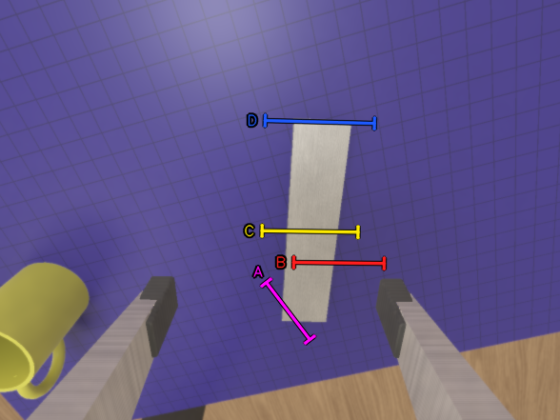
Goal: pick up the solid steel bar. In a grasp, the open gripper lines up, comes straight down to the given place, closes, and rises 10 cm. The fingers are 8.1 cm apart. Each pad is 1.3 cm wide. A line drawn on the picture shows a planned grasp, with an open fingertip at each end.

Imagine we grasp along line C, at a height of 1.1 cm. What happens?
It's held firmly, and lifts cleanly.
